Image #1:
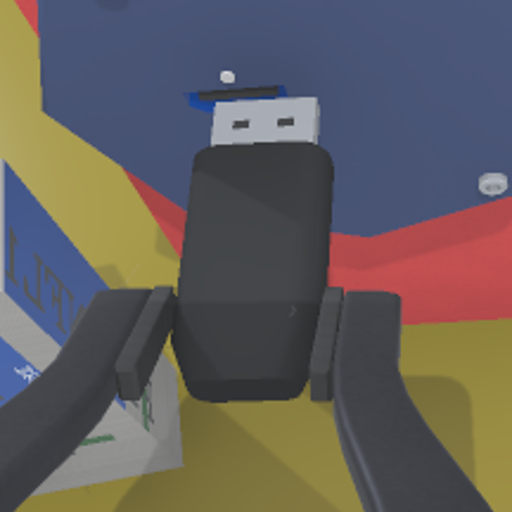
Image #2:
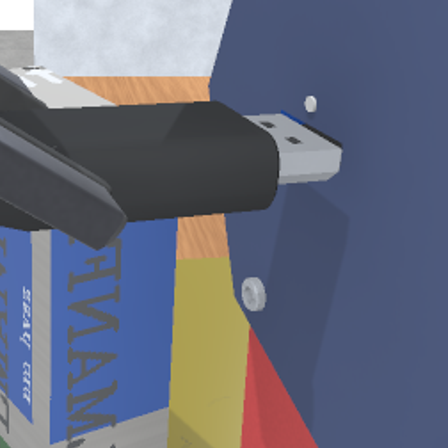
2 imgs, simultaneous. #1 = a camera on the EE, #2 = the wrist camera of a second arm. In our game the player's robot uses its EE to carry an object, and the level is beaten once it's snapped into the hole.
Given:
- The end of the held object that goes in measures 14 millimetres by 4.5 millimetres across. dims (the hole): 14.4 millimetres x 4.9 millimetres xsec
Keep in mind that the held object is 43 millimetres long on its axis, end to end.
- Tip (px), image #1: [269, 108]
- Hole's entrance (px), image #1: [237, 99]
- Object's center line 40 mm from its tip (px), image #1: [245, 370]
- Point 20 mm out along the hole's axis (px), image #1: [230, 221]
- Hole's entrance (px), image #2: [308, 144]
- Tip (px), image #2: [309, 148]
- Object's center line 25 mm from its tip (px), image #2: [113, 162]
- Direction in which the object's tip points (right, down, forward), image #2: [0.92, -0.07, 0.38]
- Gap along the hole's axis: 3 mm
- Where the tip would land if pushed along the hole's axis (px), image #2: [331, 145]
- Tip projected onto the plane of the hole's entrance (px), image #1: [270, 90]
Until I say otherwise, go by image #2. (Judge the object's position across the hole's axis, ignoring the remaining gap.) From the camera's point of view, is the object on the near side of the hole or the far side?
The near side.
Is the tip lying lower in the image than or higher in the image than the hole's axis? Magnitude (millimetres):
Lower, 1 mm
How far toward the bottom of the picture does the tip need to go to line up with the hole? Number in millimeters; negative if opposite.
-1
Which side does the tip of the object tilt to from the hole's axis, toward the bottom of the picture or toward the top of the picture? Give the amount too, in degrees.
Down, 3°
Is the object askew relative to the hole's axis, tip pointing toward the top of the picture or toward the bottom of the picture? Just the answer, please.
Down
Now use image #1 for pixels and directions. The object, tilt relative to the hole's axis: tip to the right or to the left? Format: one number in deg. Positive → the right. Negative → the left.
2
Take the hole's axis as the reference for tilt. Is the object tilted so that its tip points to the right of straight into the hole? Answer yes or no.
yes
